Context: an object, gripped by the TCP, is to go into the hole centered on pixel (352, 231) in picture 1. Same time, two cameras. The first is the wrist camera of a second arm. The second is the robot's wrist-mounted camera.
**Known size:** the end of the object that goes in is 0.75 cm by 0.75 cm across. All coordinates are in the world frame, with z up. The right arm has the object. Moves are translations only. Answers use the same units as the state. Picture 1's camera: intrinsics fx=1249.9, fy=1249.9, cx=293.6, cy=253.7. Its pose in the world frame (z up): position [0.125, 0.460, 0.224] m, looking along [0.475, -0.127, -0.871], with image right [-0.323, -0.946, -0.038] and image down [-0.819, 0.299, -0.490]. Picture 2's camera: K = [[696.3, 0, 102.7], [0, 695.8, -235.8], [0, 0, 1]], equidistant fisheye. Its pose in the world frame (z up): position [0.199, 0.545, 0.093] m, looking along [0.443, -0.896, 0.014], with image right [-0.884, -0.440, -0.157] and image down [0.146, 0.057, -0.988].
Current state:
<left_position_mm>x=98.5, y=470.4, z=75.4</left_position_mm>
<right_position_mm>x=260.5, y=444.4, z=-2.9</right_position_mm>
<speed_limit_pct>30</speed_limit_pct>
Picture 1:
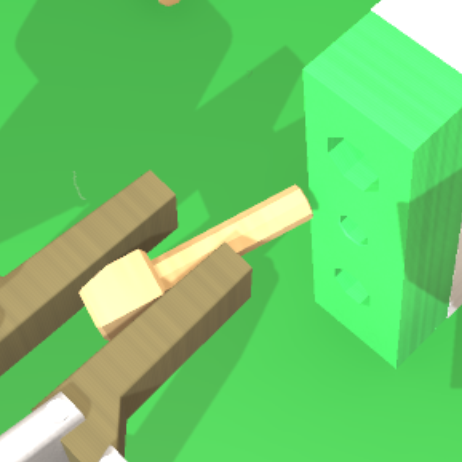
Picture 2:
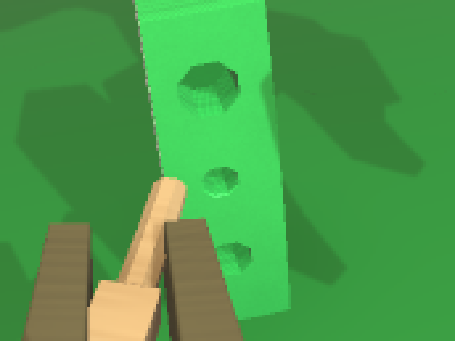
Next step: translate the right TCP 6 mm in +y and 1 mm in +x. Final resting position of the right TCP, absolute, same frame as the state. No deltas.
x=261.5, y=450.4, z=-2.9

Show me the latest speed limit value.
30%

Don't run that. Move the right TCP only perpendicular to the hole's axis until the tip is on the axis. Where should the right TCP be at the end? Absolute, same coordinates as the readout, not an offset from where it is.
x=250.1, y=439.1, z=-5.2
